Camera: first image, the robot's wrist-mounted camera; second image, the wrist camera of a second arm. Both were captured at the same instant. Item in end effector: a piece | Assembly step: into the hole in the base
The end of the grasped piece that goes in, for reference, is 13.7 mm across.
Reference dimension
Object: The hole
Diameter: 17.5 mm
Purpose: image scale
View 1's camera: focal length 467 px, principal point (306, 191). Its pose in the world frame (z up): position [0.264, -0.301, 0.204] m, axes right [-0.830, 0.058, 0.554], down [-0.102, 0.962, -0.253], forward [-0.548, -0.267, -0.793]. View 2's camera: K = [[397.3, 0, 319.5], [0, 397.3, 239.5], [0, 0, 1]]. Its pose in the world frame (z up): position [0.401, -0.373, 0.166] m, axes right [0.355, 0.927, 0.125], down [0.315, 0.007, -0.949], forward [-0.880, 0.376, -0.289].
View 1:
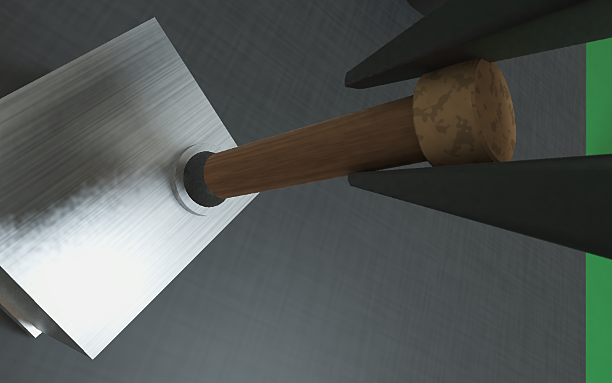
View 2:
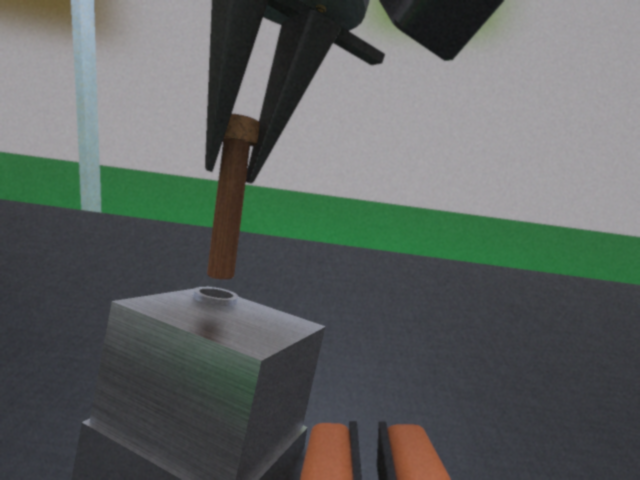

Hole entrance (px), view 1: (208, 179)
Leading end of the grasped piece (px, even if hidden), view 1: (220, 176)
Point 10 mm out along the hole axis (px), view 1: (226, 176)
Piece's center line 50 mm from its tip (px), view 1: (357, 143)
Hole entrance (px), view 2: (216, 293)
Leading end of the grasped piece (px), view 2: (220, 277)
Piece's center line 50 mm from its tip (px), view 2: (232, 180)
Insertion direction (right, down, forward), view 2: [-0.22, 0.97, 0.07]
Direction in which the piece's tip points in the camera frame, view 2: [-0.13, 0.99, 0.03]
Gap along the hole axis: 8.6 mm
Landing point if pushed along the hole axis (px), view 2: (216, 293)
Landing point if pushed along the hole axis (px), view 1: (204, 178)
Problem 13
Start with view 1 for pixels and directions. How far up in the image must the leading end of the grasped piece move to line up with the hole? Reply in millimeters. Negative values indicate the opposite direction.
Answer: -0.4
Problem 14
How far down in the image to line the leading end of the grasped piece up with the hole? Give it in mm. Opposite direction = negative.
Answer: 0.4
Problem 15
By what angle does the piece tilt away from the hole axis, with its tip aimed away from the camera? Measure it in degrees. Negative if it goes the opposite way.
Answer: -5
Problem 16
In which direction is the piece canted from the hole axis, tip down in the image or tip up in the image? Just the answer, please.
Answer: Down
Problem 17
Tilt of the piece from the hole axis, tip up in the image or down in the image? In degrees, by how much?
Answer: Down, 2°
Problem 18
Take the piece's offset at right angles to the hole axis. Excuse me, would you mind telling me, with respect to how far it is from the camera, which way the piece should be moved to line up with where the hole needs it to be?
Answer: Farther from the camera
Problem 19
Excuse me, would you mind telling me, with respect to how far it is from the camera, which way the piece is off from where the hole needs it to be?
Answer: Too near the camera
